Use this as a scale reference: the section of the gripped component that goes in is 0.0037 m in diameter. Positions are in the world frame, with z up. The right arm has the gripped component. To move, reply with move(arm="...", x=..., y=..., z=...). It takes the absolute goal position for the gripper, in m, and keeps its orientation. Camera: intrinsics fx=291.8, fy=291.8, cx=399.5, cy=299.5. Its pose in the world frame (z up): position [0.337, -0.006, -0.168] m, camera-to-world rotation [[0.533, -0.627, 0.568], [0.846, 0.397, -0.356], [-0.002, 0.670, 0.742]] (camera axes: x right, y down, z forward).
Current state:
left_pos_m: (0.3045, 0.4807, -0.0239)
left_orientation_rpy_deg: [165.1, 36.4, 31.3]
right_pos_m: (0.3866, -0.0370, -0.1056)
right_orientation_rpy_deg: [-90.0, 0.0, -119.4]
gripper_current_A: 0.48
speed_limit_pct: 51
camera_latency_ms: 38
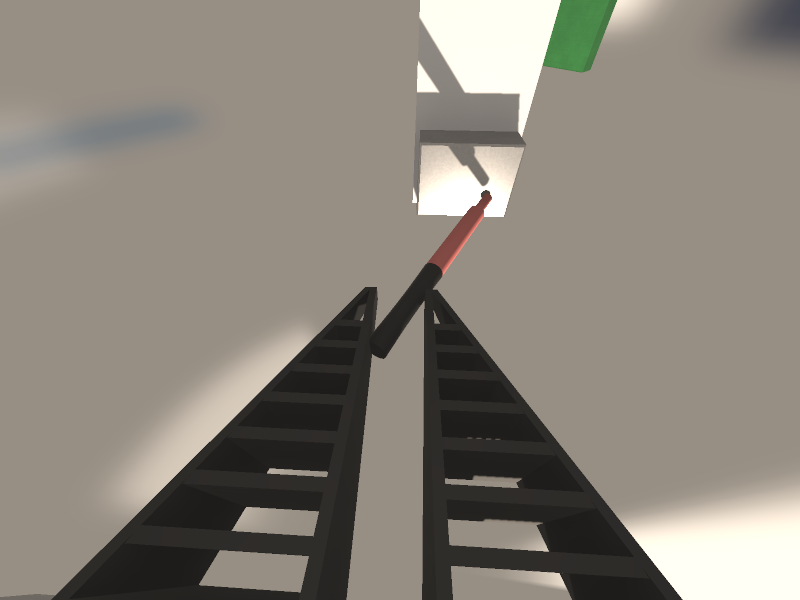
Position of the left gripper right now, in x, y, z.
(0.3045, 0.4807, -0.0239)
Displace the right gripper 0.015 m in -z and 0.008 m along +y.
move(arm="right", x=0.3866, y=-0.0290, z=-0.1206)
